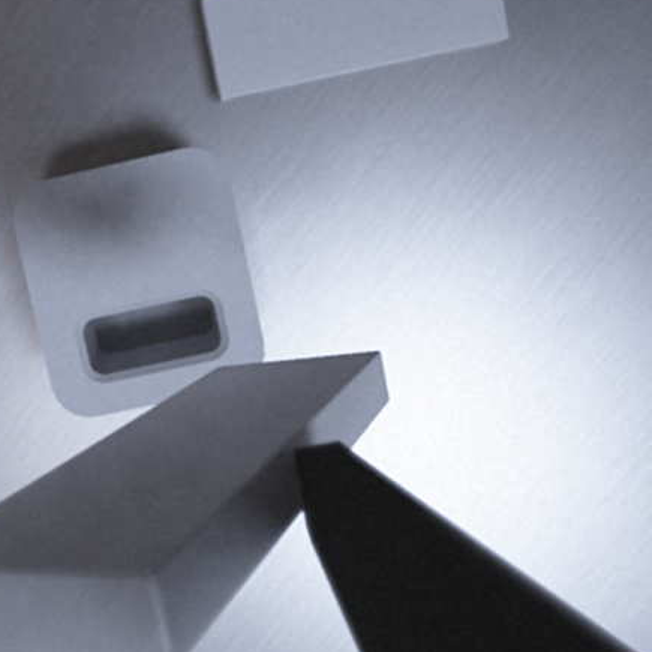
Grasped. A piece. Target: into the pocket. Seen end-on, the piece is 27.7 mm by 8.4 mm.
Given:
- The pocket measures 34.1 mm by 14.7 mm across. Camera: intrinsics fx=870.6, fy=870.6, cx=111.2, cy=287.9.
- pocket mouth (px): (151, 336)
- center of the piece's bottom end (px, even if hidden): (300, 383)
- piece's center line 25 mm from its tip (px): (244, 429)
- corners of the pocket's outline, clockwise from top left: (79, 322), (212, 293), (224, 350), (92, 378)
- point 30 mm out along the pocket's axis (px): (151, 358)
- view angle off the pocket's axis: 9°
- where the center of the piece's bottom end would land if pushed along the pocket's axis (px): (249, 319)
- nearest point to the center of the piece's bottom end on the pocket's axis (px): (149, 409)
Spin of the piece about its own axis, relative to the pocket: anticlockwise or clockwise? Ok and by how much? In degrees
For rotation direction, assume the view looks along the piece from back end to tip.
1° clockwise
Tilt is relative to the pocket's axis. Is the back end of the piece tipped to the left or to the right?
left
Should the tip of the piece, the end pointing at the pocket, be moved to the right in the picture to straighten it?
No
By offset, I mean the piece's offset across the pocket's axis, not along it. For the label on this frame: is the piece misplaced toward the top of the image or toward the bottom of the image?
Top
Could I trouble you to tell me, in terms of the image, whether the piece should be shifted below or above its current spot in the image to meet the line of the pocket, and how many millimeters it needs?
Below, 5 mm
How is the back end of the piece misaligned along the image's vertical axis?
Tilted down
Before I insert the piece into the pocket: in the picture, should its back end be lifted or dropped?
Lifted
